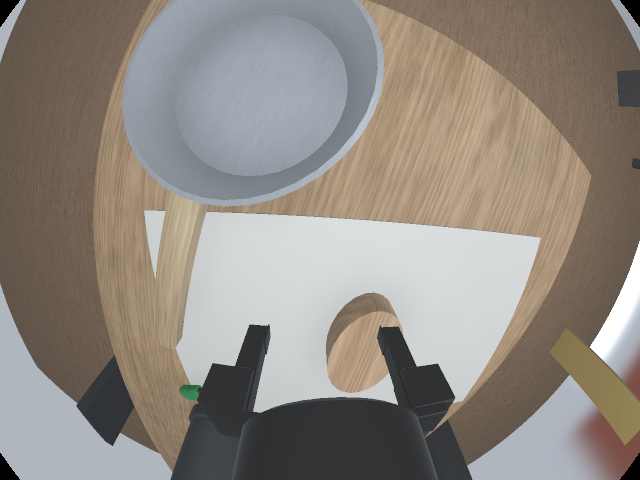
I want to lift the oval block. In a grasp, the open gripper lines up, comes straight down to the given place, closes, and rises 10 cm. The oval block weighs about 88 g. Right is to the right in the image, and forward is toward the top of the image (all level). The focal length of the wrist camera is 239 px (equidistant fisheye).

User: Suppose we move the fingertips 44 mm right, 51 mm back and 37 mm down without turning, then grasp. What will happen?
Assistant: A finger hits the oval block on the way in.

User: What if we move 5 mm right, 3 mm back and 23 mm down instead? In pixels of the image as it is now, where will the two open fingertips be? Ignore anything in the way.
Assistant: [282, 313] and [377, 314]

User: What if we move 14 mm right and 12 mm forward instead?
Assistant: [289, 317] and [399, 317]

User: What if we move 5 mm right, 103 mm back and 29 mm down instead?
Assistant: [291, 386] and [362, 386]

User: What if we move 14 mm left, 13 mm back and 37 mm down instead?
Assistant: [262, 312] and [350, 315]

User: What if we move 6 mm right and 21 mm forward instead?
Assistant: [276, 305] and [391, 306]
